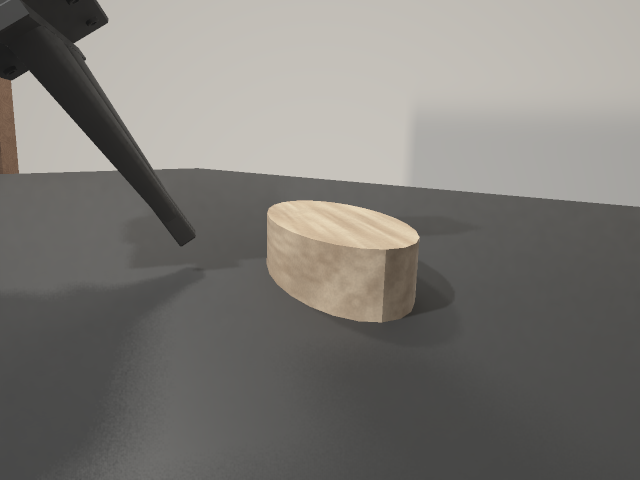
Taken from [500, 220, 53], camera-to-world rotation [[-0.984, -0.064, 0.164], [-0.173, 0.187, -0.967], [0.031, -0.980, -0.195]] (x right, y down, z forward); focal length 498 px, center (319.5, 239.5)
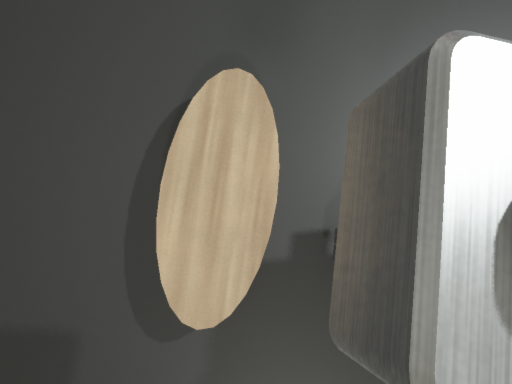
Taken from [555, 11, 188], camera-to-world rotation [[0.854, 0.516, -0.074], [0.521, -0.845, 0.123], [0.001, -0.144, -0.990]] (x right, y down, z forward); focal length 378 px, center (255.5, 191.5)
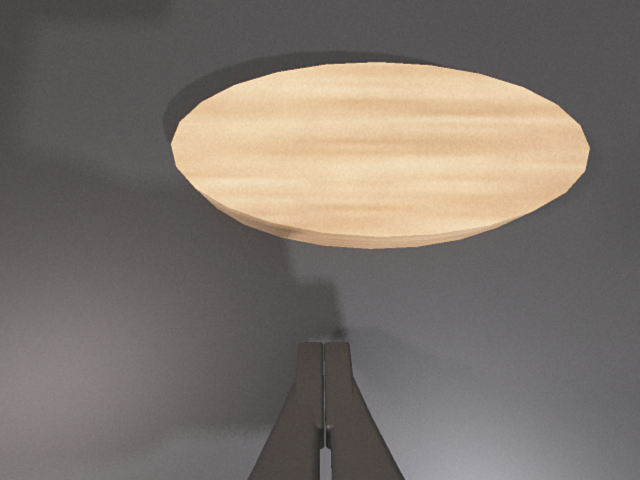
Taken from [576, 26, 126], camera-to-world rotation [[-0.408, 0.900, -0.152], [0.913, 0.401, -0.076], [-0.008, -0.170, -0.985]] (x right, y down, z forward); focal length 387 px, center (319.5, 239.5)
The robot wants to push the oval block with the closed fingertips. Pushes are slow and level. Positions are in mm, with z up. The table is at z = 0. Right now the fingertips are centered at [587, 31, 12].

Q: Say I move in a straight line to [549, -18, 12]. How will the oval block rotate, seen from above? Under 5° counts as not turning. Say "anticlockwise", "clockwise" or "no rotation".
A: clockwise

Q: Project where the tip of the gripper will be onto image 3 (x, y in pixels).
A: [227, 168]

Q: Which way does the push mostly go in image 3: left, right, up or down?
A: up
